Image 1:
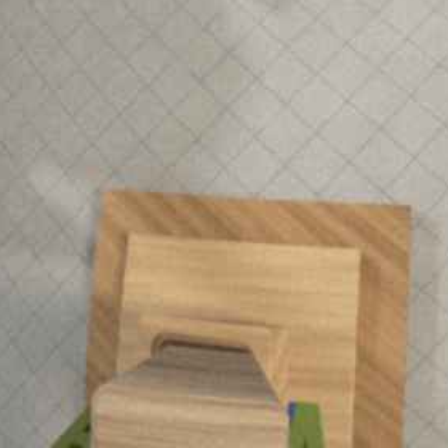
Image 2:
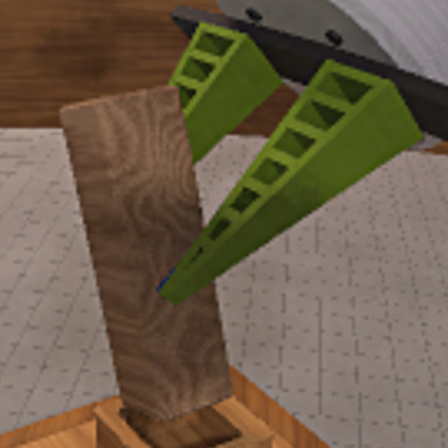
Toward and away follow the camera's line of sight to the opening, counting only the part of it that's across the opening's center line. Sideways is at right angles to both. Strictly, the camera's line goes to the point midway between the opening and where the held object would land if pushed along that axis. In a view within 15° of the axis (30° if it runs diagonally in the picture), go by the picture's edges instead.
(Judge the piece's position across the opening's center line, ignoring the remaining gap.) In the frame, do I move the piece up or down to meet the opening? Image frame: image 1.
up
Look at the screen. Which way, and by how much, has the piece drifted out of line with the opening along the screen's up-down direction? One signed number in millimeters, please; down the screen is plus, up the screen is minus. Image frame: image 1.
+2.2 mm
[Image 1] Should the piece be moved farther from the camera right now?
Yes
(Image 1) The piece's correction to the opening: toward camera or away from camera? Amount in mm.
Away from camera, 3.6 mm.
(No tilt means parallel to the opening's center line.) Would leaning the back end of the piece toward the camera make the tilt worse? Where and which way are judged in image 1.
Yes
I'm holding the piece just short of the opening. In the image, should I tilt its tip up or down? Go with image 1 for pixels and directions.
Down
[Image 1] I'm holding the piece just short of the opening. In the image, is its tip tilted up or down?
Up
